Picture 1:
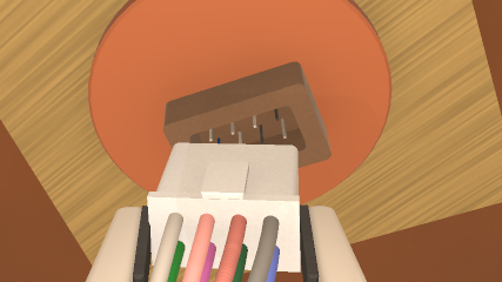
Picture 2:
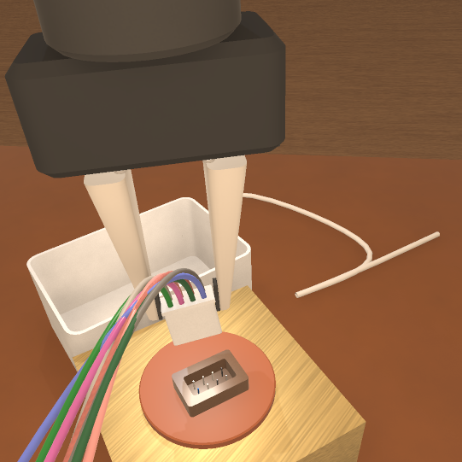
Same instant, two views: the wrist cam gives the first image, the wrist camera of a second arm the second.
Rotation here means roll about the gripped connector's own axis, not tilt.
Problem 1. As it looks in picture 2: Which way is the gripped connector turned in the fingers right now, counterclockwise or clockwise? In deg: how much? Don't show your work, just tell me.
Counterclockwise, 2°

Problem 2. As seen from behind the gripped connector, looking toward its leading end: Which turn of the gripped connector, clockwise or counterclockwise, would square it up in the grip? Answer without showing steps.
Clockwise

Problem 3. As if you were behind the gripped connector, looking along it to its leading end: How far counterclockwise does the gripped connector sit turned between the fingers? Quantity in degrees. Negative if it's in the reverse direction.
2

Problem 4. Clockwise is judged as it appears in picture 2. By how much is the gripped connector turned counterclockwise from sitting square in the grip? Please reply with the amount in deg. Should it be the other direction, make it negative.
2

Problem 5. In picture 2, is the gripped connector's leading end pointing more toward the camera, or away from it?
Away
